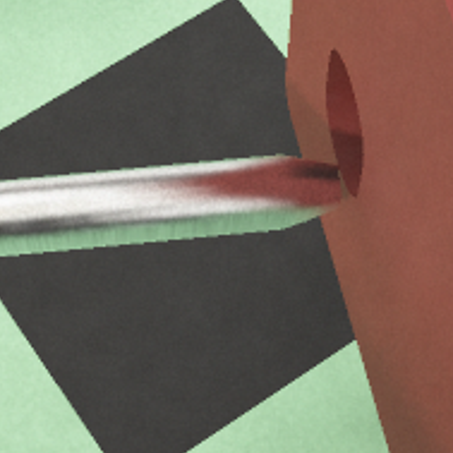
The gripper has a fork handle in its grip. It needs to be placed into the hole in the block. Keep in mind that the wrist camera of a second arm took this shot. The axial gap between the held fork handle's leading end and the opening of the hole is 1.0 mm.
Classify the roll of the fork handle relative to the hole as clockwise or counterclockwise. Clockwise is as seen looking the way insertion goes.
clockwise

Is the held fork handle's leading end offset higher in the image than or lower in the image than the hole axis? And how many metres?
lower, 0.0043 m

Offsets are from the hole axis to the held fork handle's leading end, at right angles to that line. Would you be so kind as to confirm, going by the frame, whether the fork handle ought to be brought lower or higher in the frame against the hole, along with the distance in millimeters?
Higher, 4.3 mm

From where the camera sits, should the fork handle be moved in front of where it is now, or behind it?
in front

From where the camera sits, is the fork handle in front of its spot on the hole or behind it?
behind

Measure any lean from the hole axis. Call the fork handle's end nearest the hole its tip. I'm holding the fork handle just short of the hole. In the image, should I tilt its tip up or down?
Up

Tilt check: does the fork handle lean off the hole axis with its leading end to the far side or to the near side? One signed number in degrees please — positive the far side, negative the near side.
-2.9

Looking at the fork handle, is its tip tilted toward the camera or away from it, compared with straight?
toward

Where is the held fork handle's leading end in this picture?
[336, 187]

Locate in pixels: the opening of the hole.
[343, 124]

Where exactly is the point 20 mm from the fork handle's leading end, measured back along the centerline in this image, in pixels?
[62, 213]

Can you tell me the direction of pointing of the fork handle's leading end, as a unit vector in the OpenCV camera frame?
[0.99, -0.09, 0.08]

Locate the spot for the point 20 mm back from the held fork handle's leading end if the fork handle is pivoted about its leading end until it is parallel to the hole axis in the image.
[67, 245]

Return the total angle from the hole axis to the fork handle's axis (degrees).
7.3°

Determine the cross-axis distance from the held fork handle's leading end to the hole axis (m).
0.0051 m
